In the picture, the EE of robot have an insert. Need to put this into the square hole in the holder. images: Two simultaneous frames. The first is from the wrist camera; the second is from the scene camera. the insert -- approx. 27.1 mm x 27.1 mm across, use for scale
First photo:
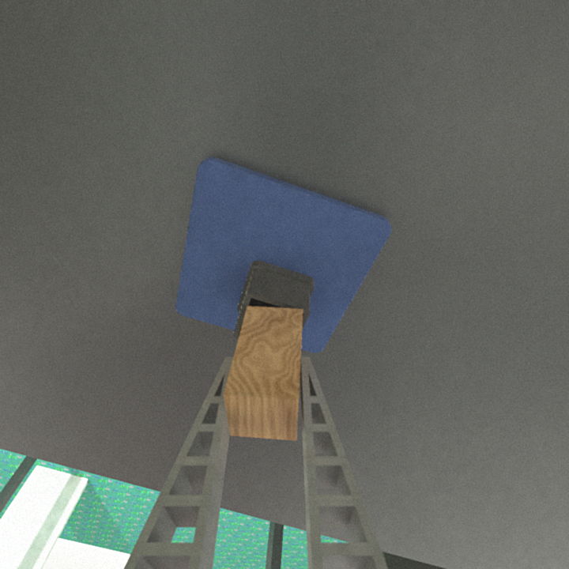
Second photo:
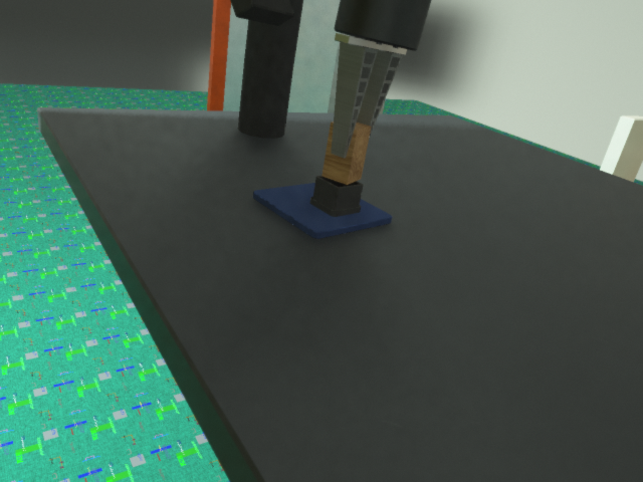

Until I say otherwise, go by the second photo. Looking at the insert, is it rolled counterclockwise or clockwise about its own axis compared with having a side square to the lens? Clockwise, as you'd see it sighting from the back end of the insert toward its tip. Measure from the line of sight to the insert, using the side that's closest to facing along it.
clockwise
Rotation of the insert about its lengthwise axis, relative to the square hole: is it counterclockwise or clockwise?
counterclockwise
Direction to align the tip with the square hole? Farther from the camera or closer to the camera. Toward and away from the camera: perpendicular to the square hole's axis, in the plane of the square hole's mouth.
closer
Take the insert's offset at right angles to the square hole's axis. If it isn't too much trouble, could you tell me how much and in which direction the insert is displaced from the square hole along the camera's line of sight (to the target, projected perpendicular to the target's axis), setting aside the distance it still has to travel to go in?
3 mm away from the camera
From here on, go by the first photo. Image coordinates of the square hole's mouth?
(269, 325)
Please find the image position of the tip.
(275, 328)
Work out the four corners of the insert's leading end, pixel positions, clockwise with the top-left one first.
(247, 306), (303, 309), (301, 348), (250, 345)
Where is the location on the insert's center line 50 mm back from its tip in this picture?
(262, 418)
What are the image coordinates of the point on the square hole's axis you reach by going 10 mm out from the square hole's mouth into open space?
(267, 339)
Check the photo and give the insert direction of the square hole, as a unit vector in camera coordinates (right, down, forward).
[0.08, -0.58, 0.81]
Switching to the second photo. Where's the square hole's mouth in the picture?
(339, 180)
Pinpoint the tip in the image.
(341, 177)
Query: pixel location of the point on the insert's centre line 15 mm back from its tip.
(344, 162)
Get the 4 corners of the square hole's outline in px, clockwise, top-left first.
(319, 176), (340, 174), (360, 184), (338, 187)
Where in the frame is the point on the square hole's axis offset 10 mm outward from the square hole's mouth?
(341, 170)
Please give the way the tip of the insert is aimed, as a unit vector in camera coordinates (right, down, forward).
[-0.15, 0.89, 0.42]
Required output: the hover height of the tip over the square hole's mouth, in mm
2 mm
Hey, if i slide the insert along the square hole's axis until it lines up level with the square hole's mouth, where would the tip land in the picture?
(341, 179)
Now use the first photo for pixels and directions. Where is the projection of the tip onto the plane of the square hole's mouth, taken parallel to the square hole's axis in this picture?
(275, 325)
